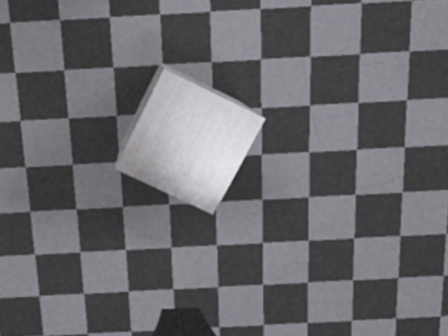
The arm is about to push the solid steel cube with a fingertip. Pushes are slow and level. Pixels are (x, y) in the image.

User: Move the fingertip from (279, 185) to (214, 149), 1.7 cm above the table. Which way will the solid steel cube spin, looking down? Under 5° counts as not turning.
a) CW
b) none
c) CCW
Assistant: b

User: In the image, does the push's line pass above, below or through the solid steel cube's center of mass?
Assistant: Through it

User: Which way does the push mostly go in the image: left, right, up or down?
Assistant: left
